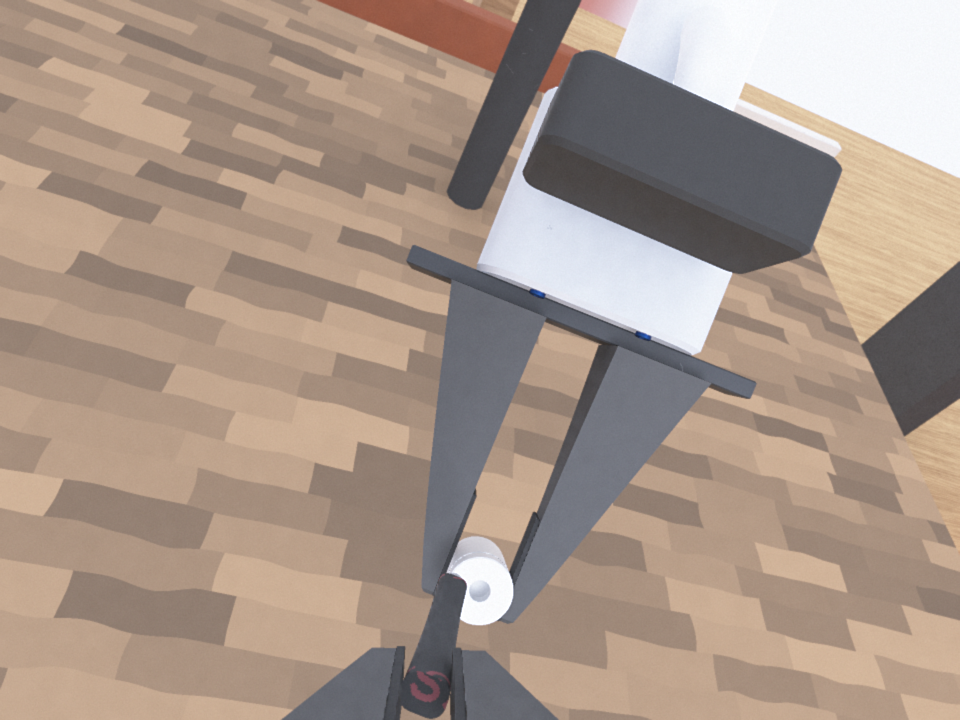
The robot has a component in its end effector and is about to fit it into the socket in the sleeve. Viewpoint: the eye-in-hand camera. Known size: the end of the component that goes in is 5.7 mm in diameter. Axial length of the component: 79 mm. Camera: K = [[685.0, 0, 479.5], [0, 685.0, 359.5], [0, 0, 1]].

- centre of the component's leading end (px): (453, 582)
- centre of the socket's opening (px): (479, 591)
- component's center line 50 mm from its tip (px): (438, 639)
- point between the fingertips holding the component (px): (427, 673)
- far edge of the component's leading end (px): (454, 593)
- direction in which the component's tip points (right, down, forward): [0.02, 0.09, 1.00]
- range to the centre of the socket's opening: 21.7 cm
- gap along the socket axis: 15.9 mm
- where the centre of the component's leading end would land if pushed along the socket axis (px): (452, 567)
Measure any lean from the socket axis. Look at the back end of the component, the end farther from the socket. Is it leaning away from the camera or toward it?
Toward it
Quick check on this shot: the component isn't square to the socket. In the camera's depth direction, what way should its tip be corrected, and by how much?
Toward the camera, 3°
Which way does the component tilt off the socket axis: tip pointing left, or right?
right
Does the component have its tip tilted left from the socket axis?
no
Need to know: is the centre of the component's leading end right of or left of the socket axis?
left
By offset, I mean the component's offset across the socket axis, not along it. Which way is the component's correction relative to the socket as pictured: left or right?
Right
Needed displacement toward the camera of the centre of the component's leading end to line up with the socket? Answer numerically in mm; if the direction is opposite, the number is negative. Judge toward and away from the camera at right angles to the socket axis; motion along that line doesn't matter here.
-8.0
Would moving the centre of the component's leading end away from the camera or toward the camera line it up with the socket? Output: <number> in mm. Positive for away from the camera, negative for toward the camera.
8.0
